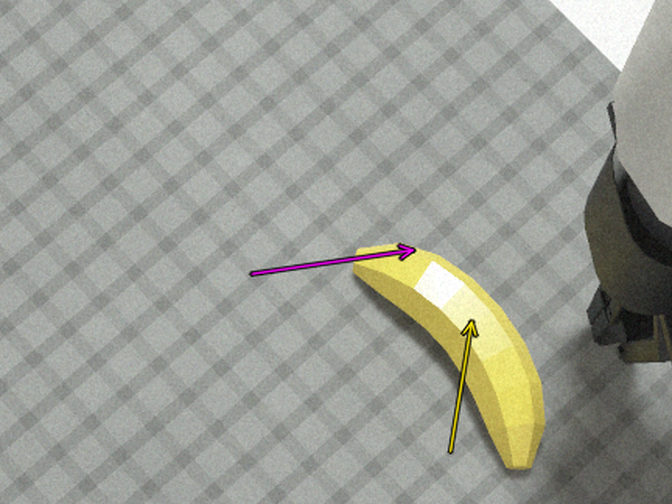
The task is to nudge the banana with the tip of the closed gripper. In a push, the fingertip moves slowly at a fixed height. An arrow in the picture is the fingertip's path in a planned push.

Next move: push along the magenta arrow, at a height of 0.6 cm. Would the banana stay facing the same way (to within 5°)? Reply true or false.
false

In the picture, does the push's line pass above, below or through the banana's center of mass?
Above it

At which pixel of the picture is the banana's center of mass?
[466, 337]

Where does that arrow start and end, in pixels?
From [251, 273] to [412, 250]
